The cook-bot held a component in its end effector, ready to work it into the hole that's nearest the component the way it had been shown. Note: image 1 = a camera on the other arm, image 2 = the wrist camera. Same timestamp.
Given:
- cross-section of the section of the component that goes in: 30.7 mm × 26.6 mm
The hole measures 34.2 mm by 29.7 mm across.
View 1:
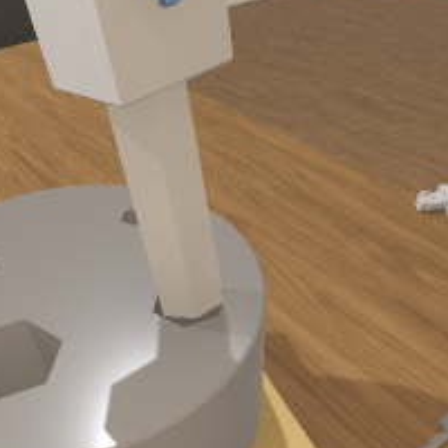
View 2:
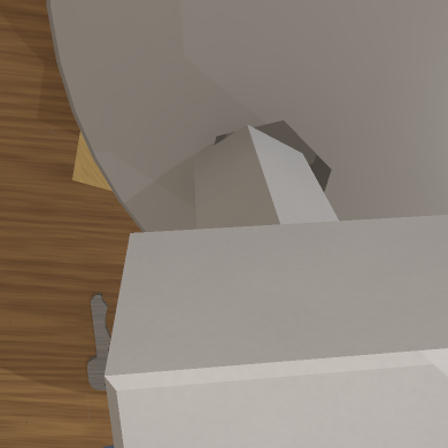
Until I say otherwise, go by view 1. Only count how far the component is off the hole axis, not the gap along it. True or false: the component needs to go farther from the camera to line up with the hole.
True

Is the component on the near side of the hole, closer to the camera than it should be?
Yes

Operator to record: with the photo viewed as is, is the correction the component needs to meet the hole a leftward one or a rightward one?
Leftward

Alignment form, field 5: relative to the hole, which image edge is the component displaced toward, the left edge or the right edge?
Right edge

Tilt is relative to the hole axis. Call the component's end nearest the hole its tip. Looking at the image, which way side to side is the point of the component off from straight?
Right

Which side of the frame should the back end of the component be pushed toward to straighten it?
Right

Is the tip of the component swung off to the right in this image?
Yes.

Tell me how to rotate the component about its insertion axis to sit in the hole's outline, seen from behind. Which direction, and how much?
Clockwise, 17 degrees

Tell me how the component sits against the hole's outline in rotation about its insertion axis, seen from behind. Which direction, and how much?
Counterclockwise, 17 degrees

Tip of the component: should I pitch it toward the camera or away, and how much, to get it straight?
Away, 6°

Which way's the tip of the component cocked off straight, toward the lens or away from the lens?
Toward
